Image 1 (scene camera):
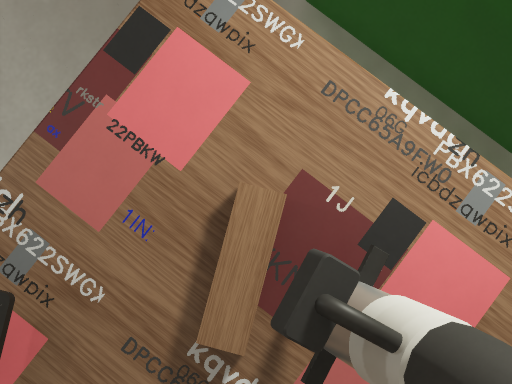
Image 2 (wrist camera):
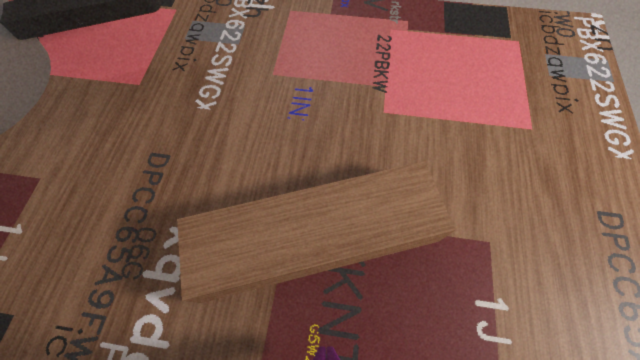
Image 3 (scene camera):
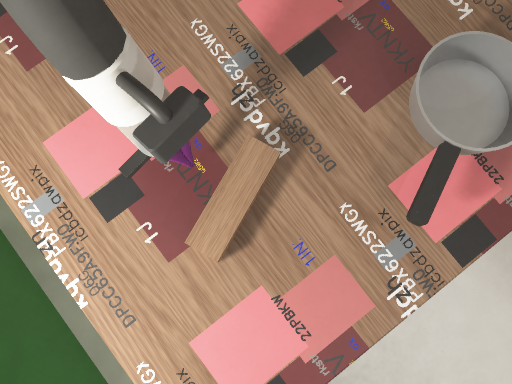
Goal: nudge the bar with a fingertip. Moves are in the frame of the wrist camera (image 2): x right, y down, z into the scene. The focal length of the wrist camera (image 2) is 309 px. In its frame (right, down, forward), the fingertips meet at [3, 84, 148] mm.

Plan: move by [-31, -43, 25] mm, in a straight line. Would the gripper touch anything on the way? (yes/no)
yes

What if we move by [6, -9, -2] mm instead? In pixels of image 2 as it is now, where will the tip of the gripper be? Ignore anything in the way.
[338, 338]

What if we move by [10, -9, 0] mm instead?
[346, 336]
